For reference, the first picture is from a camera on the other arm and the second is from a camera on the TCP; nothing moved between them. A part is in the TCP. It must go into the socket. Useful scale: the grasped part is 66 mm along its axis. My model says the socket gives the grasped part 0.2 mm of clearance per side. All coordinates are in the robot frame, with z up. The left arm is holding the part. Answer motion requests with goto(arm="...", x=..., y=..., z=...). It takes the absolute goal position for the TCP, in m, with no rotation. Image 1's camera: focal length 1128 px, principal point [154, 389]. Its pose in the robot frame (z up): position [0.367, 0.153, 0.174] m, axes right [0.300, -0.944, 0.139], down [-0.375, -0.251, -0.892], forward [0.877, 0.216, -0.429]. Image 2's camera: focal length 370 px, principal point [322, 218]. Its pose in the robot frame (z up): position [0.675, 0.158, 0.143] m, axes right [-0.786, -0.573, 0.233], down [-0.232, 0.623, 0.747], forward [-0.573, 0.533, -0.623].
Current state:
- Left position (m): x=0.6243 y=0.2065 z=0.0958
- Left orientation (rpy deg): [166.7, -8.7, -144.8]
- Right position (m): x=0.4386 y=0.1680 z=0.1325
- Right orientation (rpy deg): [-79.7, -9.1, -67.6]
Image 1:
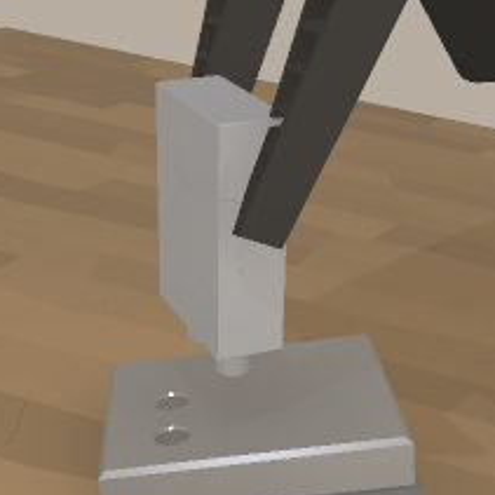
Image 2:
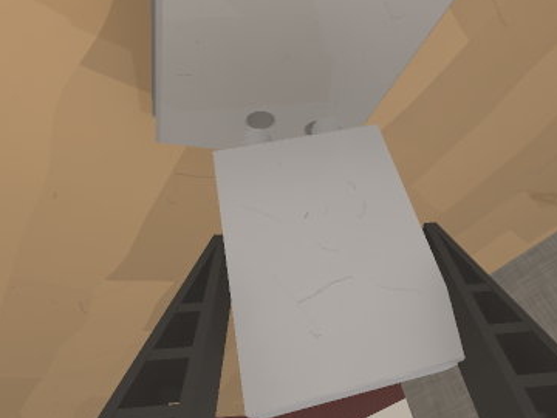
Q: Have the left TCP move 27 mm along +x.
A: goto(arm="left", x=0.6513, y=0.2065, z=0.0958)
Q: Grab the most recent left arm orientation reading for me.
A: [166.7, -8.7, -144.8]
